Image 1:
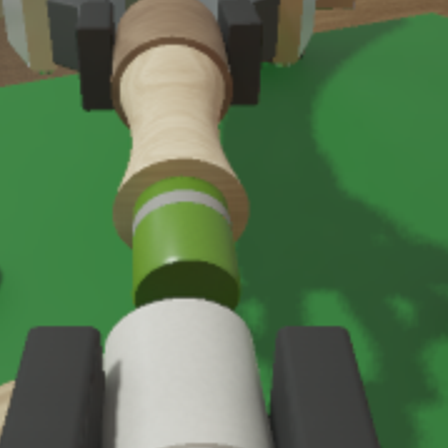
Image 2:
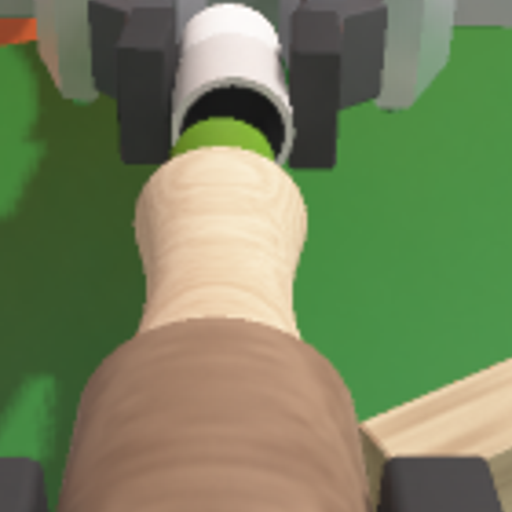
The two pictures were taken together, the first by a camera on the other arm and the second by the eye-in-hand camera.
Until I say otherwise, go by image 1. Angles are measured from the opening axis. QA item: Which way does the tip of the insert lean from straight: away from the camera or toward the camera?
The tip leans 2° away from the camera.
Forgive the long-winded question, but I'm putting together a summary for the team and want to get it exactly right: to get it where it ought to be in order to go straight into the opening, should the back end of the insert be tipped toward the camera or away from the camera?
Away
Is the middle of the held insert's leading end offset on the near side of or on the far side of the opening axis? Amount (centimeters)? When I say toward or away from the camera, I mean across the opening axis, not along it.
far side, 0.05 cm
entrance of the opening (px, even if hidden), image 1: [179, 352]
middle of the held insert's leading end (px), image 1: [187, 298]
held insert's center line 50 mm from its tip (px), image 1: [174, 126]
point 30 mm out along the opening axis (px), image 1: [168, 221]
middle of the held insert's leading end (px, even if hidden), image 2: [221, 165]
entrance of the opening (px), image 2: [232, 134]
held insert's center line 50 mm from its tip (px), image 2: [218, 348]
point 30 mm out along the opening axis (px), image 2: [236, 224]
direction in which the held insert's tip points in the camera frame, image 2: [0.01, -0.47, 0.88]
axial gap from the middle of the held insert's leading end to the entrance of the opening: 1.10 cm
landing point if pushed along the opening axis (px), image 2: [221, 136]
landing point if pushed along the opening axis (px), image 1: [193, 353]
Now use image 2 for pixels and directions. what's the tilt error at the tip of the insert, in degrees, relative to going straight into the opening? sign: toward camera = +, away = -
-2°
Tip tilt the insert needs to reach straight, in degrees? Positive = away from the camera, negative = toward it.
-2°
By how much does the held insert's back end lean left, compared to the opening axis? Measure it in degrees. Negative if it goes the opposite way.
1
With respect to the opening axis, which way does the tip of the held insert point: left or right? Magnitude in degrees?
right, 1 degree
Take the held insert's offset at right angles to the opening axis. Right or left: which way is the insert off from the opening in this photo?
It's off to the left.
